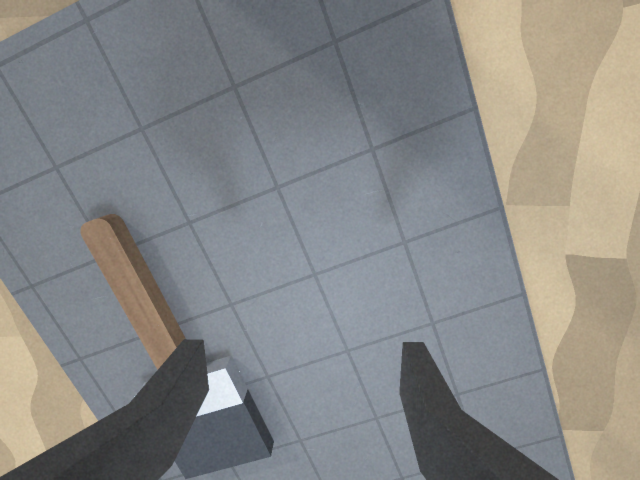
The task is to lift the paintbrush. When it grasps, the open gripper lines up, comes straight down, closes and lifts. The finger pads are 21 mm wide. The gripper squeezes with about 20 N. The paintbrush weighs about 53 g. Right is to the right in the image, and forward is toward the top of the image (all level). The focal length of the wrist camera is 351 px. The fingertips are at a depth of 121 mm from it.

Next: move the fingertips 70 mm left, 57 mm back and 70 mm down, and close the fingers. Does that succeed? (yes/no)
no

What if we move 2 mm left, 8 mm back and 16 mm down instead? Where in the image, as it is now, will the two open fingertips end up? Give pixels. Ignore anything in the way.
(216, 358) and (385, 361)

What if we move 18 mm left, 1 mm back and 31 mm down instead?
(190, 322) and (344, 323)

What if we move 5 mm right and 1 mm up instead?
(220, 368) and (417, 371)
